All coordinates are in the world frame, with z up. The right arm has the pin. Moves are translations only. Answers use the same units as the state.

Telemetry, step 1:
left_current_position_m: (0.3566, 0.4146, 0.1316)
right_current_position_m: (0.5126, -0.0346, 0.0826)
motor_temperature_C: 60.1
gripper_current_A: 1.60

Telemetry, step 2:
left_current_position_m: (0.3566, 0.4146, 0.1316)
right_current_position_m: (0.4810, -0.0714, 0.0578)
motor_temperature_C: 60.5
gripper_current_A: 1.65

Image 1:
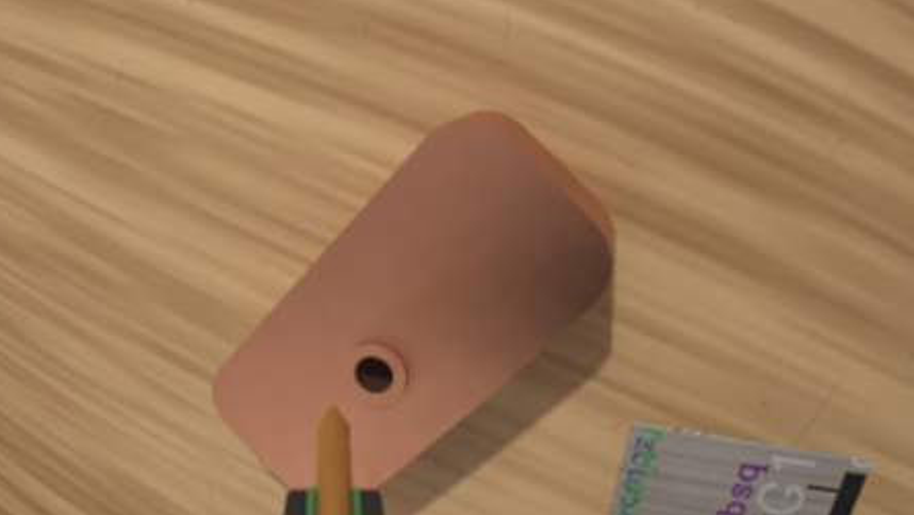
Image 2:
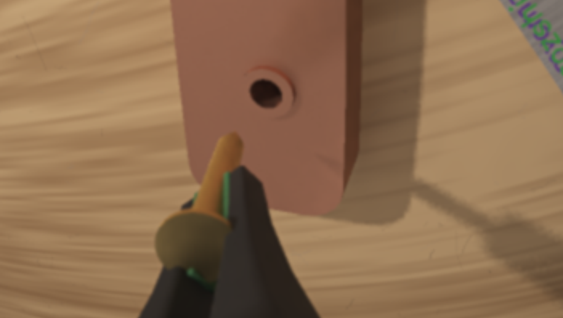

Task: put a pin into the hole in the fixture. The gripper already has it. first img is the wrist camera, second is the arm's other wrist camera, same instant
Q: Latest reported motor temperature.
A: 60.5 C
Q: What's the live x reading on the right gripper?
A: 0.4810 m
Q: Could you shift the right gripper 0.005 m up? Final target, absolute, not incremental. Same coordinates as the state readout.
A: (0.4810, -0.0714, 0.0628)
